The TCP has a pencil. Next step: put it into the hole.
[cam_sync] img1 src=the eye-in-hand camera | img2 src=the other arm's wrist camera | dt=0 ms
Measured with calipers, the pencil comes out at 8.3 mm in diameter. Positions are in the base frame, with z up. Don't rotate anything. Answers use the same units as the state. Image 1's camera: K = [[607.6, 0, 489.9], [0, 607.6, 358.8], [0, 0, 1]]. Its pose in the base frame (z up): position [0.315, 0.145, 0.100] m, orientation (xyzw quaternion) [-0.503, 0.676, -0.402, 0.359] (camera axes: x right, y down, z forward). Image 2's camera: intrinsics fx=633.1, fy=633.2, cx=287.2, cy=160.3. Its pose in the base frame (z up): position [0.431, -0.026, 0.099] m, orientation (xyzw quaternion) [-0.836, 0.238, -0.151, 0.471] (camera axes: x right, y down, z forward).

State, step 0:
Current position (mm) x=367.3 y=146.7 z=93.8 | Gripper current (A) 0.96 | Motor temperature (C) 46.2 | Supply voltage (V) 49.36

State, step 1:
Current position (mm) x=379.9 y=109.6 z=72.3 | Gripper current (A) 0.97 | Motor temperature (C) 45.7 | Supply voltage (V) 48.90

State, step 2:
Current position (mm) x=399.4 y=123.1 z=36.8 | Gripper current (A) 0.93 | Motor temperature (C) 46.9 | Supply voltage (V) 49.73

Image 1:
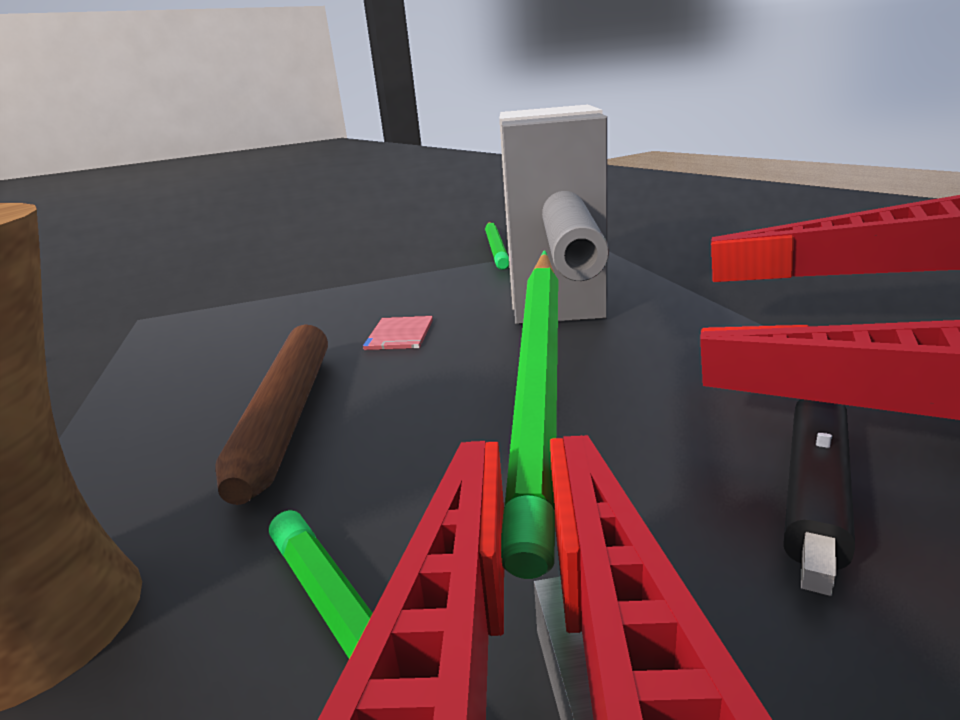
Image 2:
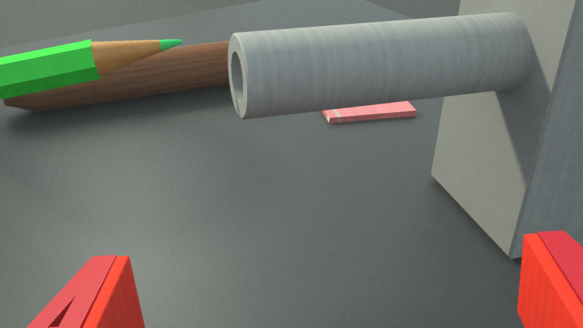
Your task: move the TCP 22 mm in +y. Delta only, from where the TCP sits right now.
x=0.0 y=22.0 z=0.0
